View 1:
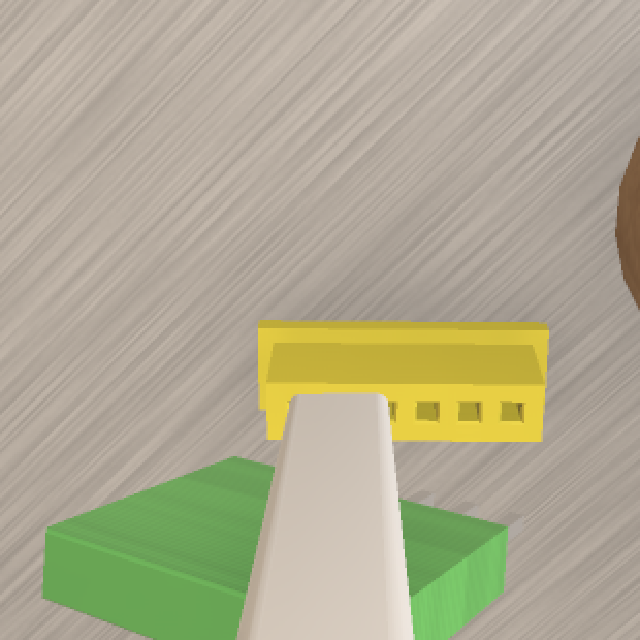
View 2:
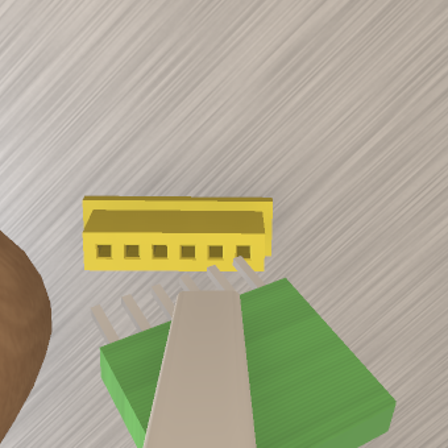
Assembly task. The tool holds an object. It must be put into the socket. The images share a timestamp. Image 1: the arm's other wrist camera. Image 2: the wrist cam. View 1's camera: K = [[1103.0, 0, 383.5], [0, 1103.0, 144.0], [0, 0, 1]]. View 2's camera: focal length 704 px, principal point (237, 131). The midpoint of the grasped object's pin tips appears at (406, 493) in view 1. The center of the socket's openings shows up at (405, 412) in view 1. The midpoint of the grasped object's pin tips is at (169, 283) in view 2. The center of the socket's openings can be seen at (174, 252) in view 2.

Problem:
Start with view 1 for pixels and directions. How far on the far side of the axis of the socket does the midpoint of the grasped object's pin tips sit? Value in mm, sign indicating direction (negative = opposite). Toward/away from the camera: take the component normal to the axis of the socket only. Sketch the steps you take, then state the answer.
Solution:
View 1: leading end at (406, 493), socket at (405, 412)
View 2: leading end at (169, 283), socket at (174, 252)
Let g be the gap along the axis, d the offset away from view 1's camera, and s the offset to the right in view 1
s ≈ -0.4 mm
In view 1 it looks 8.4 mm out along the axis: 0.5 g + 0.87 d = 8.4
In view 2 it looks 5.1 mm out along the axis: 0.44 g - 0.87 d + 0.2 s = 5.1
Solving: g = 14.4 mm, d = 1.4 mm
So: 1.4
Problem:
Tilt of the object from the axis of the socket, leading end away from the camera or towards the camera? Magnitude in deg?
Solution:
away, 19°
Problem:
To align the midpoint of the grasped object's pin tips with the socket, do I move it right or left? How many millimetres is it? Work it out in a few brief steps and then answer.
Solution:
Leading end at (406, 493), socket at (405, 412)
Gap along the axis ≈ 14.4 mm
Pushed straight in, it lands at (402, 423)
Its miss has a component of 3.6 px left
Scale that way ≈ 8.38 px/mm
Offset = 3.6 / 8.38 = 0.4 mm
So: right, 0.4 mm
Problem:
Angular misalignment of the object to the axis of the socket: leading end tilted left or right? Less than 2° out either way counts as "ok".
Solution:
right
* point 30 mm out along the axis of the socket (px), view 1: (415, 578)
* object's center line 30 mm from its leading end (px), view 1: (236, 587)
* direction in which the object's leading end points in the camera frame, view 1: [0.49, 0.02, 0.87]
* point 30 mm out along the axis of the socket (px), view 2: (158, 346)
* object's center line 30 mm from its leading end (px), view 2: (270, 427)
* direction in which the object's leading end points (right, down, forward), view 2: [-0.51, -0.48, 0.71]
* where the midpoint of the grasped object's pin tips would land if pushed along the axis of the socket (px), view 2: (175, 245)
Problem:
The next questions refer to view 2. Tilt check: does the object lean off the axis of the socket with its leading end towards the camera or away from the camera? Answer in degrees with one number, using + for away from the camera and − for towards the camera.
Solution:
-12
